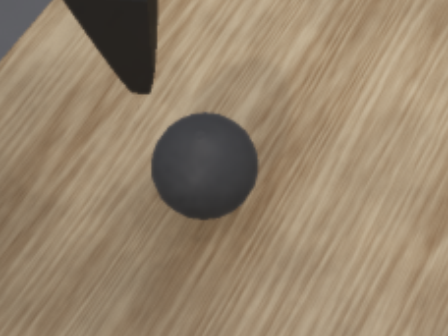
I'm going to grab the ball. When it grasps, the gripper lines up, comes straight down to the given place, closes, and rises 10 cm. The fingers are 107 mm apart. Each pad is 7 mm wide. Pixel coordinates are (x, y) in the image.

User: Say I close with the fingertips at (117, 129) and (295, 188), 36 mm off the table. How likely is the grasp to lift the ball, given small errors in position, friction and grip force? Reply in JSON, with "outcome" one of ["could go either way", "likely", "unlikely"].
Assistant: {"outcome": "likely"}
